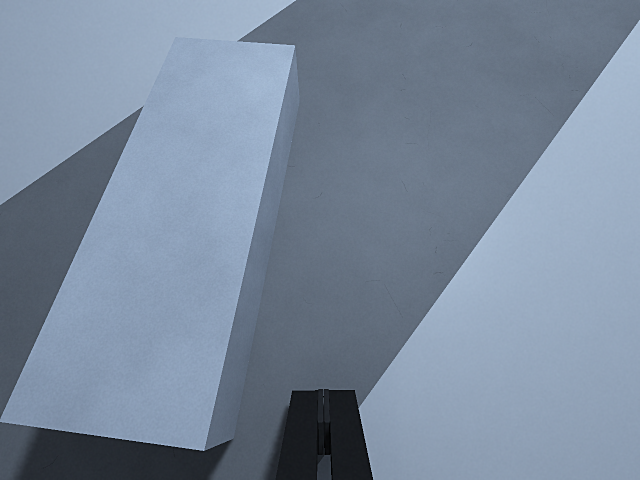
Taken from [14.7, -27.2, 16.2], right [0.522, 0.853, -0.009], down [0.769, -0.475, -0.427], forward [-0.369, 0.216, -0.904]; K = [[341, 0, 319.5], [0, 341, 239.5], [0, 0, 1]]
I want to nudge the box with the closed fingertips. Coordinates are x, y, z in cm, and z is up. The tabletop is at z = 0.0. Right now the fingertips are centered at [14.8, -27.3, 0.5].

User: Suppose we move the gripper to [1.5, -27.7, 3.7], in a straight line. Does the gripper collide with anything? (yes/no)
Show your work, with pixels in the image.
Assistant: Path of the gripper's tip: [323, 403] to [168, 142]
Height above the table: 0.5 cm to 3.7 cm
After 3.6 cm, a finger hits the box at [248, 314].
Answer: yes
